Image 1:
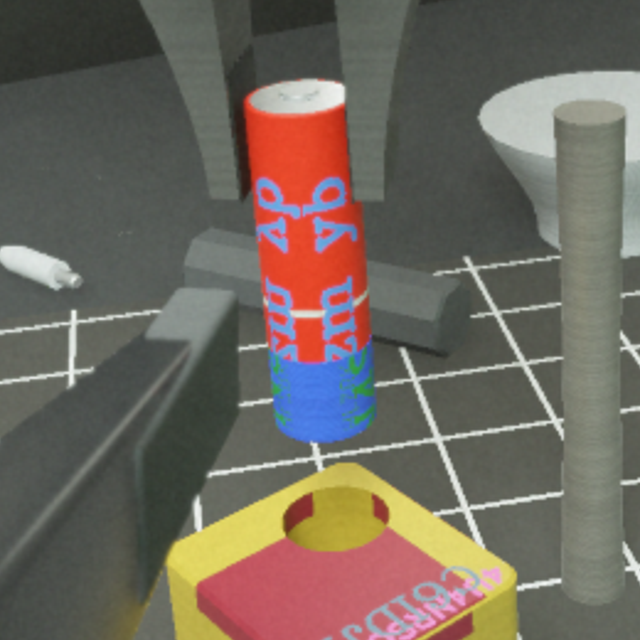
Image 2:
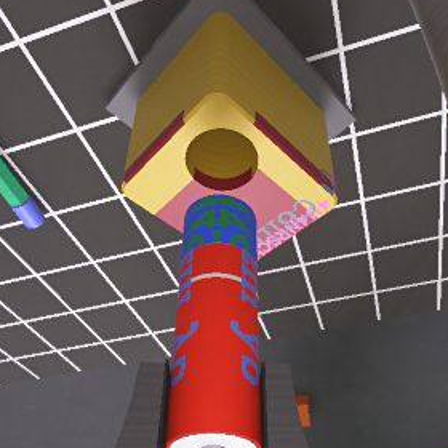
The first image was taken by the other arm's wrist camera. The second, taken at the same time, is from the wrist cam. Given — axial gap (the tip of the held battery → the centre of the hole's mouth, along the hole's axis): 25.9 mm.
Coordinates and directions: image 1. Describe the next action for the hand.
Shift the held battery 1 mm away from the camera. Then push it straight in.
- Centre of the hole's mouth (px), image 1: (335, 517)
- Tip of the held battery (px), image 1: (326, 416)
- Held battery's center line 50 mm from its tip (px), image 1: (307, 193)
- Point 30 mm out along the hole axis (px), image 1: (325, 395)
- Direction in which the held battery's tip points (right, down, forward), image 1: [0.05, 0.93, 0.36]
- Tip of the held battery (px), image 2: (220, 222)
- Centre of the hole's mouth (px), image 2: (222, 161)
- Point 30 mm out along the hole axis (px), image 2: (220, 229)
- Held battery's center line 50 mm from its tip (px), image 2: (215, 371)
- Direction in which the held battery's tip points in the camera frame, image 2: [-0.01, -0.85, 0.53]
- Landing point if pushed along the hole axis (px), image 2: (222, 164)
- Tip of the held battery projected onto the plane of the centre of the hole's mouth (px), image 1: (334, 520)
